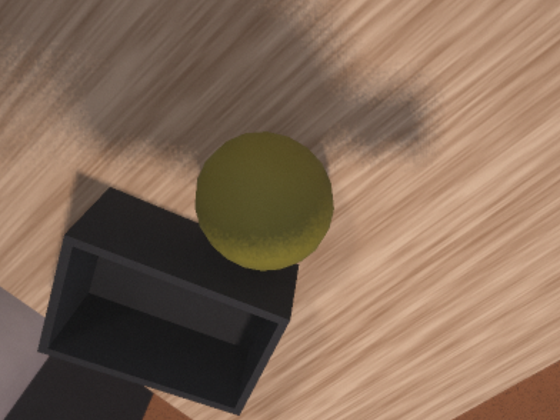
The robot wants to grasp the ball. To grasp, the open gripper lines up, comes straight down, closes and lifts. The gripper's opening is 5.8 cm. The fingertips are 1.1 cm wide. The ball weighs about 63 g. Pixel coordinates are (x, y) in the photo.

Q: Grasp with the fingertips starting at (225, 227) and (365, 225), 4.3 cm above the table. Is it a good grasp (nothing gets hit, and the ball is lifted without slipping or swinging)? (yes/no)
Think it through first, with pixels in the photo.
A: Way in: a finger hits the ball at (217, 227).
Answer: no
